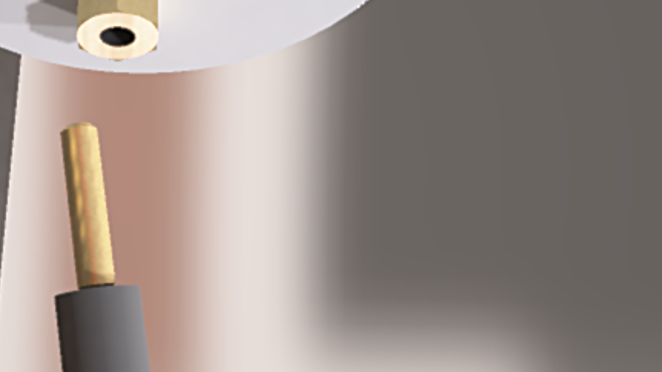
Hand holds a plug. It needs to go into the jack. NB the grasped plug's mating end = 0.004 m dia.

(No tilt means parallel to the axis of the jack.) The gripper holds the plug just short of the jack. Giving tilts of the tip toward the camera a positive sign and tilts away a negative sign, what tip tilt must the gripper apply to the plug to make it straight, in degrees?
-14.2°
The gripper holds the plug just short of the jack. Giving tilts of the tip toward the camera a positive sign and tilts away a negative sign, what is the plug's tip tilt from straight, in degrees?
+14.2°
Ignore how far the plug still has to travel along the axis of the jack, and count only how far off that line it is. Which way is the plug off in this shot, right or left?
It's off to the left.
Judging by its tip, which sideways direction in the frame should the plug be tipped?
Right
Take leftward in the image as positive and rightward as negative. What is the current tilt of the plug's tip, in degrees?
8.2°
